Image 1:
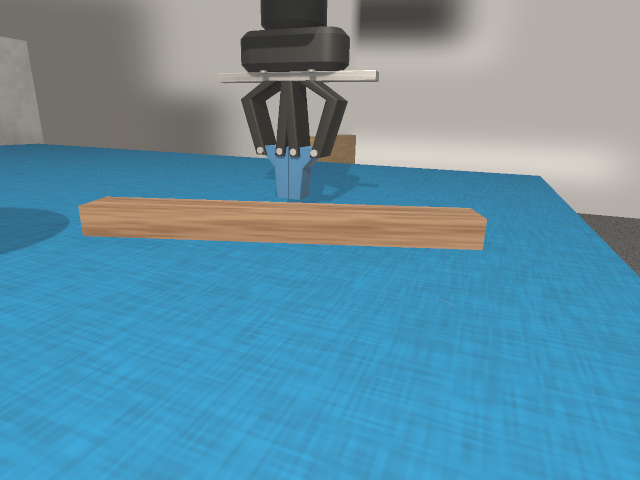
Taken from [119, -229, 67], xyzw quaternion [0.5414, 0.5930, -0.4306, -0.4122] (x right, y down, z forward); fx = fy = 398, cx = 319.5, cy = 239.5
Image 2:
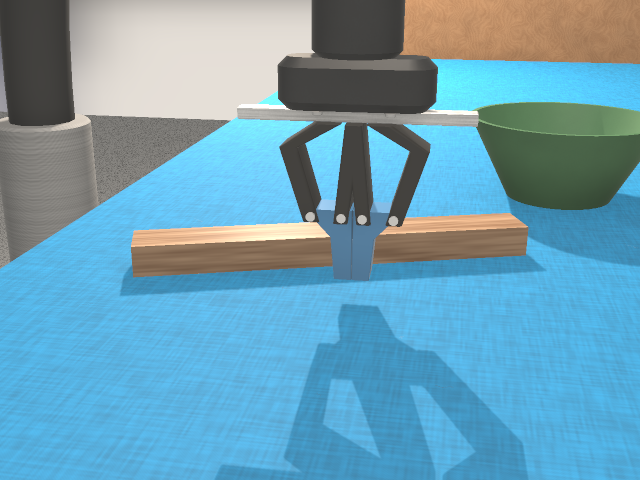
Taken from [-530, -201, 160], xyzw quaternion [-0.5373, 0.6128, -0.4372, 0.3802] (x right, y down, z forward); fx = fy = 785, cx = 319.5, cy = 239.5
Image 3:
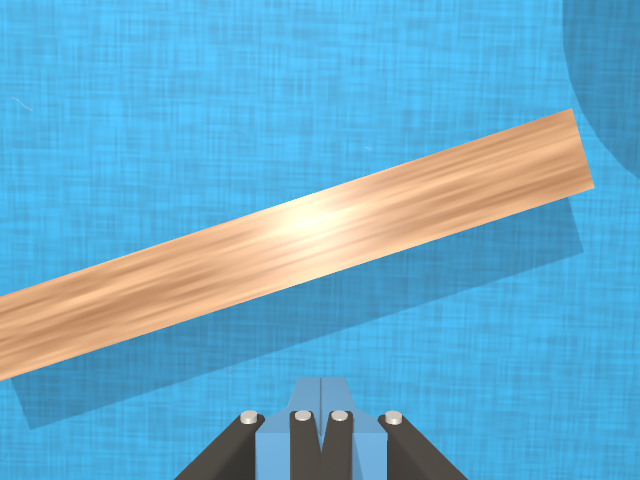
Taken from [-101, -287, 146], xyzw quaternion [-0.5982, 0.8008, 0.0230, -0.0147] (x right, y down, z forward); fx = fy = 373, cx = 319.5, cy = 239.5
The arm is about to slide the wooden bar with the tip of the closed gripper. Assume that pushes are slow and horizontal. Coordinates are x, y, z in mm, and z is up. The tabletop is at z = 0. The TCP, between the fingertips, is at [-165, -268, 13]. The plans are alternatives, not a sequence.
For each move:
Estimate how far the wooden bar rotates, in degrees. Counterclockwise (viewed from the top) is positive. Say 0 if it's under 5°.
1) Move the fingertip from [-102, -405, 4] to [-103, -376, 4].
0
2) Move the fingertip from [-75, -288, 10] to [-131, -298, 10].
-25
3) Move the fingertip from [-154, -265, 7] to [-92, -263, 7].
-18
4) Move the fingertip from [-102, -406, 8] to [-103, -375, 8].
0
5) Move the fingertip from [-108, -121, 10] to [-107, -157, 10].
0
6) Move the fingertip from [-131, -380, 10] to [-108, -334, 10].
10
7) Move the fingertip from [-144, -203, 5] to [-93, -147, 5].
-14
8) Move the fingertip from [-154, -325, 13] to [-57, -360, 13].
27
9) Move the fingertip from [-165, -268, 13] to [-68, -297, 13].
27
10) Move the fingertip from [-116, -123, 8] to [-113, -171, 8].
0
